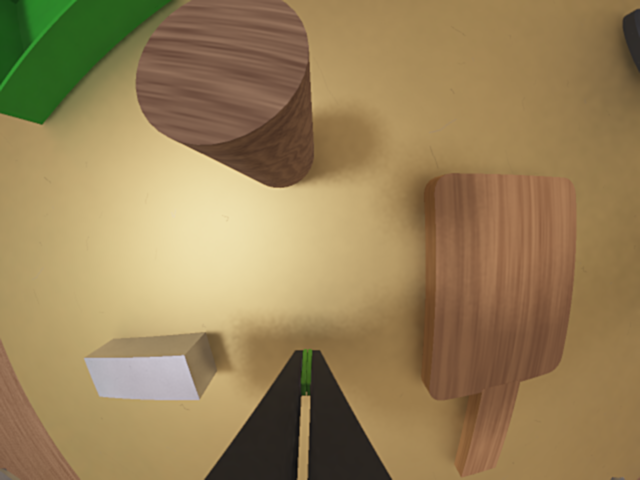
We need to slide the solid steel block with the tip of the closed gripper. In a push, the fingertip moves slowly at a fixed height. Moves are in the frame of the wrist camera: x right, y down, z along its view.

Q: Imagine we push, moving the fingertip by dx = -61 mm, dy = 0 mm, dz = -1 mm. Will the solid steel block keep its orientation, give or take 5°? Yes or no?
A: No
